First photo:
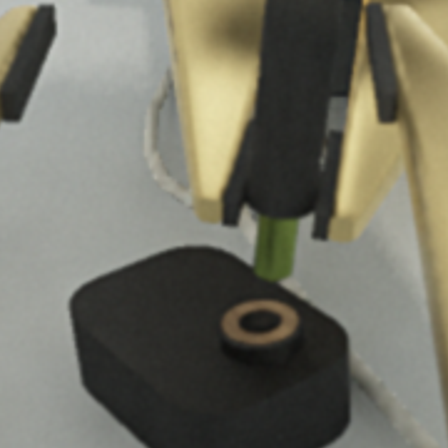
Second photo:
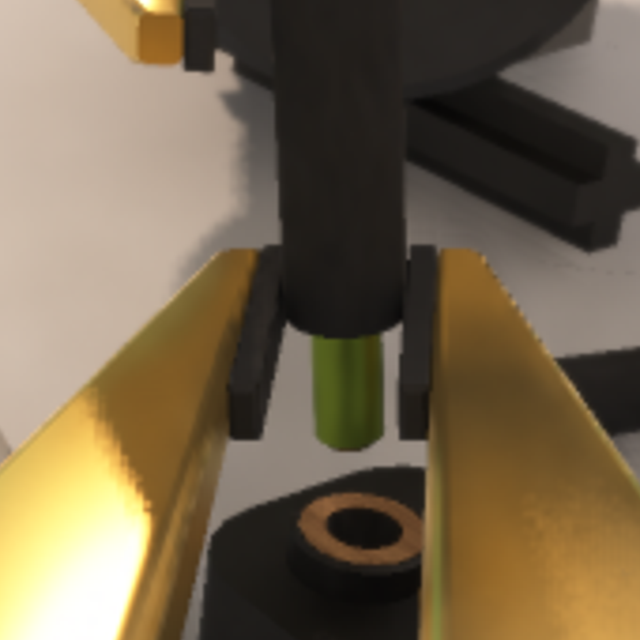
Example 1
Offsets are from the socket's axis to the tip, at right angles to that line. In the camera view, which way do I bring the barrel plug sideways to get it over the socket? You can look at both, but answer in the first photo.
To the left
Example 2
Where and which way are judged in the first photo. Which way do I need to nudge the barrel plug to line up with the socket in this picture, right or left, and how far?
Left, 2 mm
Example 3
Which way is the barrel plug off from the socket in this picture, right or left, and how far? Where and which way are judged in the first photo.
Right, 2 mm
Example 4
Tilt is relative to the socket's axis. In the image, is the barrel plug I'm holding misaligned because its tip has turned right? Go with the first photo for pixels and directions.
No
